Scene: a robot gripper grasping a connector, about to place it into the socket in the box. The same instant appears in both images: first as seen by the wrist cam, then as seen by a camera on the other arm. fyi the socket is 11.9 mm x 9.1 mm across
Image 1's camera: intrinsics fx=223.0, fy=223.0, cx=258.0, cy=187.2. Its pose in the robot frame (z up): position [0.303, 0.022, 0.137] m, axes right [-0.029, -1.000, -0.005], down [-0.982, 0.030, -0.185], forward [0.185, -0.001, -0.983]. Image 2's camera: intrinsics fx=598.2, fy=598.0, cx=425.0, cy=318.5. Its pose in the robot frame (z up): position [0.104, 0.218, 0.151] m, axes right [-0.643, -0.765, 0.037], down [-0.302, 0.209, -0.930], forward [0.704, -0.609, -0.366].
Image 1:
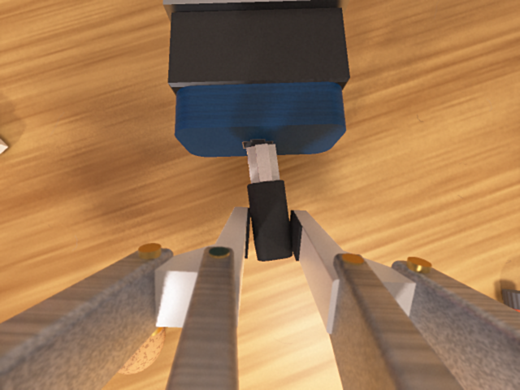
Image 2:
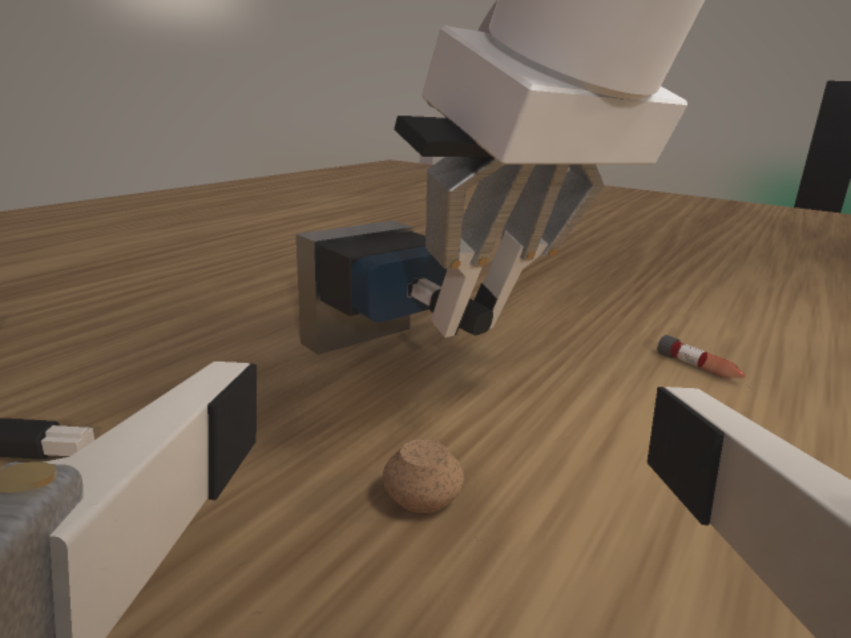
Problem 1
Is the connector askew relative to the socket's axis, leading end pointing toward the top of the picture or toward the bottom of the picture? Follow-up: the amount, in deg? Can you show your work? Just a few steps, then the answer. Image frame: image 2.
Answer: Leading end at (419,288)
30 mm back along its center line: (460,310)
If it were straight, that would be at (457,304)
The difference has a component of 5.0 px toward the bottom of the picture
At about 1.98 px/mm, that's 5.0 / 1.98 = 2.5 mm
Its rear end leans asin(2.5 / 30) = 5° that way, so its leading end points toward the top of the picture
So: up, 5 degrees
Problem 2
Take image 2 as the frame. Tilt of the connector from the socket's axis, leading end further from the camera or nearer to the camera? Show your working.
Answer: Leading end at (419,288)
30 mm back along its center line: (460,310)
If it were straight, that would be at (457,304)
The difference has a component of 6.1 px further from the camera
At about 1.33 px/mm, that's 6.1 / 1.33 = 4.6 mm
Its rear end leans asin(4.6 / 30) = 9° that way, so its leading end points nearer to the camera
So: nearer
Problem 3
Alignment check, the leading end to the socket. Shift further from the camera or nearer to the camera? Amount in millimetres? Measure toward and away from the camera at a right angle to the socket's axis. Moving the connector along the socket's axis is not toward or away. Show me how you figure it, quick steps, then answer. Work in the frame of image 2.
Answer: Image 2: leading end at (419,288), socket at (416,288)
Image 1: leading end at (260,147), socket at (257,144)
Let g be the gap along the axis, d the offset away from image 2's camera, and s the offset downward in image 2
s ≈ -0.9 mm
In image 2 it looks 1.3 mm out along the axis: 0.69 g + 0.73 d = 1.3
In image 1 it looks 1.1 mm across the axis (right is positive): 0.88 d - 0.47 s = 1.1
Solving: g = 1.1 mm, d = 0.8 mm
So: nearer, 0.8 mm
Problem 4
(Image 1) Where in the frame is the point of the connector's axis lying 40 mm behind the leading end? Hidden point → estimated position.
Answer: (272,242)
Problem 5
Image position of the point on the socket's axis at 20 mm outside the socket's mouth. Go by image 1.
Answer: (259,191)
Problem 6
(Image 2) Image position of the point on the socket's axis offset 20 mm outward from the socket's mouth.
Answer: (441,299)
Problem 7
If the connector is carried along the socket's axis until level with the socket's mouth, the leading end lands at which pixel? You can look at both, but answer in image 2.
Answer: (418,287)
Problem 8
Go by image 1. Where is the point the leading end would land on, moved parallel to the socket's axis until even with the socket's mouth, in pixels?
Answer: (260,144)
